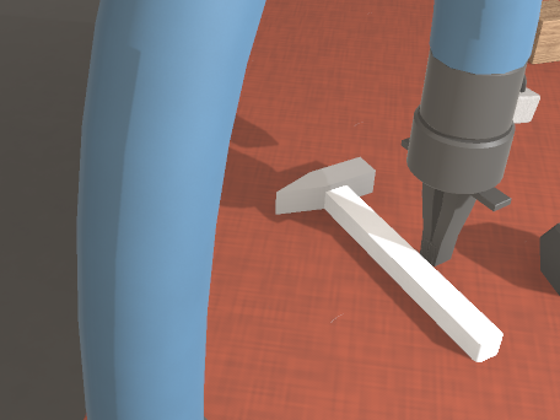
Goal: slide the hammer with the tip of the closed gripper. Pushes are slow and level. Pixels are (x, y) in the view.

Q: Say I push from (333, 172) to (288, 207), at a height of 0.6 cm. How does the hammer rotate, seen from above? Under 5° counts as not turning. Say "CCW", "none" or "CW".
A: CCW
